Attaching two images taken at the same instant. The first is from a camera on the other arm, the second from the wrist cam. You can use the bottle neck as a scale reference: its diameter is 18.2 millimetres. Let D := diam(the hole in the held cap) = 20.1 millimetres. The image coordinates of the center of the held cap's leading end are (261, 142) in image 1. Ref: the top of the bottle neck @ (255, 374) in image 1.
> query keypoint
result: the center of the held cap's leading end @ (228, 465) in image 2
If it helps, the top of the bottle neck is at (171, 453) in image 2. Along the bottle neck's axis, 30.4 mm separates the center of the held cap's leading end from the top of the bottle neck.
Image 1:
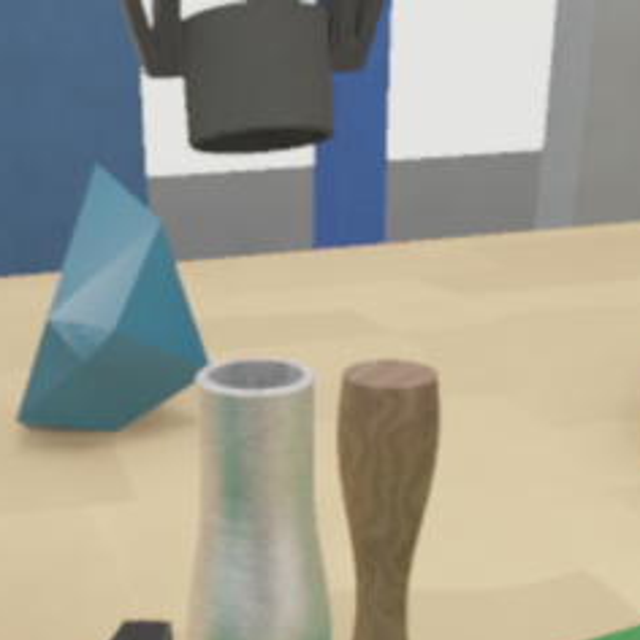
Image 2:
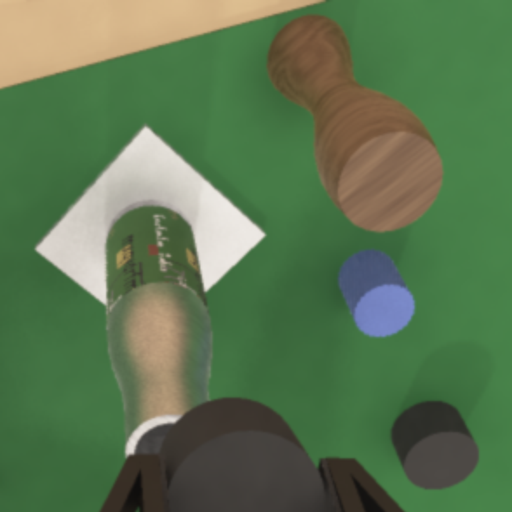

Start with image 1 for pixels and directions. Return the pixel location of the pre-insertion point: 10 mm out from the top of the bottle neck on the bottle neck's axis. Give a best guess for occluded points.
(254, 308)
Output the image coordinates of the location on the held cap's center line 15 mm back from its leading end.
(253, 38)
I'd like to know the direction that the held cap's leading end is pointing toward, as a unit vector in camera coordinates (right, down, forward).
[0.08, 0.98, 0.21]
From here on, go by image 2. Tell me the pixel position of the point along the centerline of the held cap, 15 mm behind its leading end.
(242, 500)
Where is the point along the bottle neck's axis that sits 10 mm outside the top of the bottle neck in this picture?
(174, 484)
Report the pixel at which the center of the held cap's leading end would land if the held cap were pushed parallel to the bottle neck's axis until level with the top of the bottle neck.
(210, 365)
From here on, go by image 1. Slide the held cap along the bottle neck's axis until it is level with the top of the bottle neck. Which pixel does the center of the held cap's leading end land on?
(263, 335)
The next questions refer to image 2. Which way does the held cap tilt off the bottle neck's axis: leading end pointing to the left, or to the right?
left
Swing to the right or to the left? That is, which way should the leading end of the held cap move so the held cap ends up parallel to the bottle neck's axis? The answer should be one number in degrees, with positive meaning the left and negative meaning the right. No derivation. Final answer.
-3.4
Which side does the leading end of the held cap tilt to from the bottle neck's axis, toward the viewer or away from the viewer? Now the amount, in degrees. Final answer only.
away, 17.3°
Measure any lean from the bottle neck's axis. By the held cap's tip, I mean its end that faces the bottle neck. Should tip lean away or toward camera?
toward
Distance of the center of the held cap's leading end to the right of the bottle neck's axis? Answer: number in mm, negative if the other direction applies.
+10
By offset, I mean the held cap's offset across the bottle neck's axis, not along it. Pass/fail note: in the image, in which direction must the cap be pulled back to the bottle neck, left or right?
Left
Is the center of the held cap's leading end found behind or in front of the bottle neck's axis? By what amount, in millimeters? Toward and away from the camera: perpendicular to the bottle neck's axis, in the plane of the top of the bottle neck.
in front, 19 mm
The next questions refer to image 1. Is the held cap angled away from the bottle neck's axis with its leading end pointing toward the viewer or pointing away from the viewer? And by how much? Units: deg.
toward, 17.2°
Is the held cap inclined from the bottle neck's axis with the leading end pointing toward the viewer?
yes
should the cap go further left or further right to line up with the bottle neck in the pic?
further left
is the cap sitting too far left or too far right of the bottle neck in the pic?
too far right
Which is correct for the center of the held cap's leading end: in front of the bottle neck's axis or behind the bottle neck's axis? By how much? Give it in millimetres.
behind, 21 mm
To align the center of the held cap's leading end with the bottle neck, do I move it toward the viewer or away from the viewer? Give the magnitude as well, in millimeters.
toward, 21 mm
